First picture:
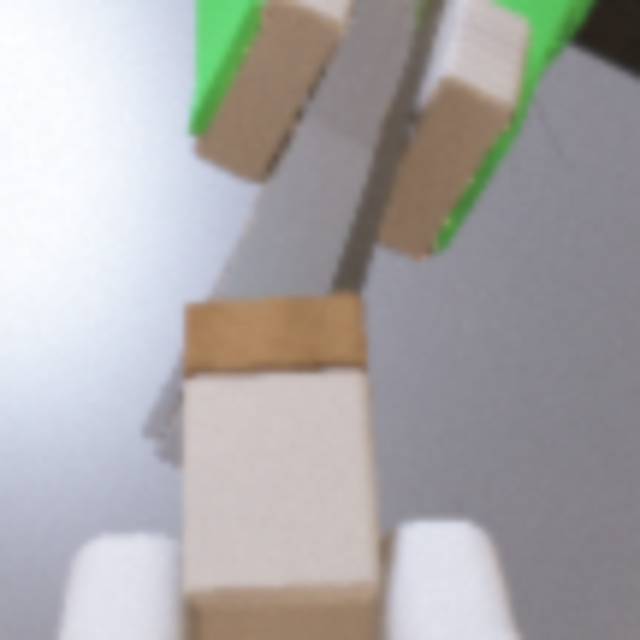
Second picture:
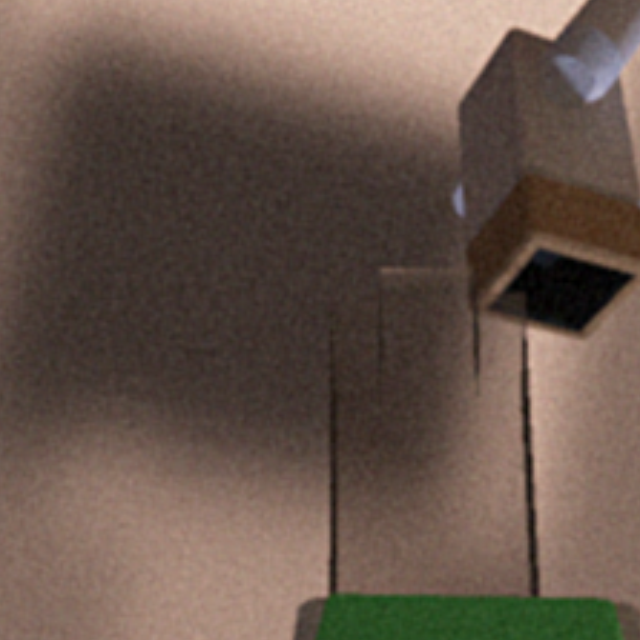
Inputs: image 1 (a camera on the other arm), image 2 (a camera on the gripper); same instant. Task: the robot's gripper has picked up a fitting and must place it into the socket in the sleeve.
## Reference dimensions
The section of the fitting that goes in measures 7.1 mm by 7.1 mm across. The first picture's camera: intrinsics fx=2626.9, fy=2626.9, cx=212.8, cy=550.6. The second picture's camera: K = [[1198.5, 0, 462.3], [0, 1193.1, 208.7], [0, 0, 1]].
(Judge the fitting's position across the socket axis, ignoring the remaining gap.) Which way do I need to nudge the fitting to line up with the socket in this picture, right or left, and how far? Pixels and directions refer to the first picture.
Right, 3.8 mm
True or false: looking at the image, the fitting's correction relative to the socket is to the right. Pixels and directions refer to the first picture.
True
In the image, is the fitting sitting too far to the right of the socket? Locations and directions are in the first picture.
No
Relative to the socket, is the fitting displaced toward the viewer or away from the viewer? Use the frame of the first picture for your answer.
Away from the viewer
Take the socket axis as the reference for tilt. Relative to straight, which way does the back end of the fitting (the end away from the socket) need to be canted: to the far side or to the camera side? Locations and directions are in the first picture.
Camera side
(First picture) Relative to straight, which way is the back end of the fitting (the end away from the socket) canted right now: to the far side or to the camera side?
Far side
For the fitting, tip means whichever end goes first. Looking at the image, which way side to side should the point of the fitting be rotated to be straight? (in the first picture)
Right
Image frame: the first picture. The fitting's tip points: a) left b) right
a
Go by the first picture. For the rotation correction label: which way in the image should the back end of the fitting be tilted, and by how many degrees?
Left, 15°
